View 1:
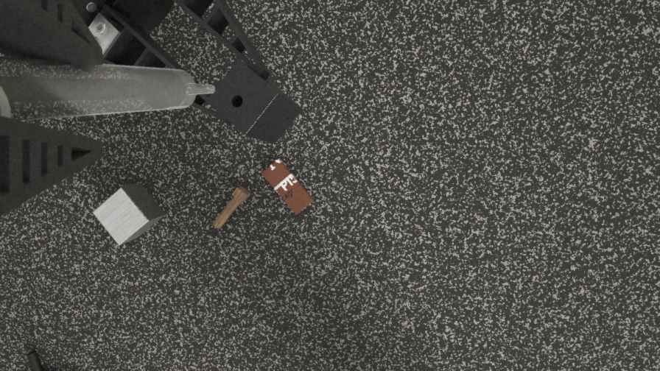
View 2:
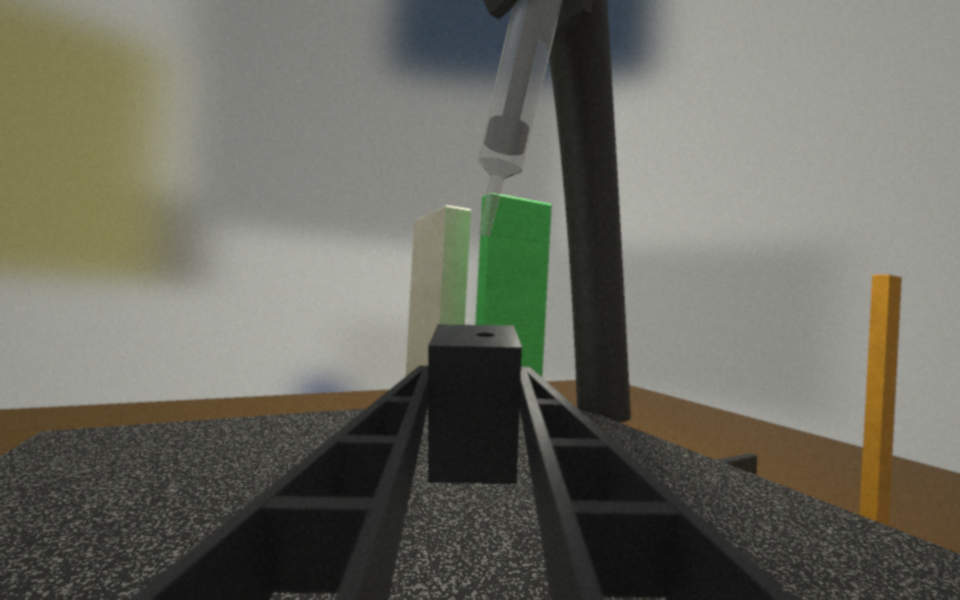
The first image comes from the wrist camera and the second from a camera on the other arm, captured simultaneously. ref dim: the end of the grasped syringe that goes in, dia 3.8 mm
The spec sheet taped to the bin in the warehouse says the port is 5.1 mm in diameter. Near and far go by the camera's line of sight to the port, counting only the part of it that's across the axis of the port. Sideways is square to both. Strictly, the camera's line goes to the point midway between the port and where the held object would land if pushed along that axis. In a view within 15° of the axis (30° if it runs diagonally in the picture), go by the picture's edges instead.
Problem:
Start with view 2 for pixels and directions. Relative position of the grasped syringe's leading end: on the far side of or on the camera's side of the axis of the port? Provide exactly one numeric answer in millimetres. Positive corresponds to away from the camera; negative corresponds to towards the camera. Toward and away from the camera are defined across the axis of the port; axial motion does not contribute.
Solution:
3
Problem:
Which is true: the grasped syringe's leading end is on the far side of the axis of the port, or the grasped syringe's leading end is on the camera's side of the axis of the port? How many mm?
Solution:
3 mm to the far side
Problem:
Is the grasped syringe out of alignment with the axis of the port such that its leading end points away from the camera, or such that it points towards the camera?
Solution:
Towards
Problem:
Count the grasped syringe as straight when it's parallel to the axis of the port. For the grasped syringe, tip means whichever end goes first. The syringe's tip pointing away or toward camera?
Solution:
toward
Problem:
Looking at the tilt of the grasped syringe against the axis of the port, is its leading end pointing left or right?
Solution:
Left
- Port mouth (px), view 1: [237, 101]
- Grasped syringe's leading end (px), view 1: [211, 89]
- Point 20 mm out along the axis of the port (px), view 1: [213, 90]
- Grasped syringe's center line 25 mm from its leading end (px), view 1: [165, 89]
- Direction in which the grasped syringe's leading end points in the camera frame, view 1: [0.27, -0.22, 0.94]
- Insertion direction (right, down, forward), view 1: [0.22, 0.00, 0.98]
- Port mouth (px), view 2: [485, 334]
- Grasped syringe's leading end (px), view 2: [483, 234]
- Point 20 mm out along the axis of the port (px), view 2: [487, 259]
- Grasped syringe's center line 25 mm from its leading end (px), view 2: [505, 140]
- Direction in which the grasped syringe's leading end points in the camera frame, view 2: [-0.23, 0.97, 0.05]
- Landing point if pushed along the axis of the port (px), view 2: [481, 332]
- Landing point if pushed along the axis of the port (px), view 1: [243, 103]
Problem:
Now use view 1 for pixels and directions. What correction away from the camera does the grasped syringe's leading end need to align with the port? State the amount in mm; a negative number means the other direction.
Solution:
3
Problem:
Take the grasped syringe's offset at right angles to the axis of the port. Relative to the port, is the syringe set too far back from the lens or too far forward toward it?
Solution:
Too far forward toward the lens, 3 mm.
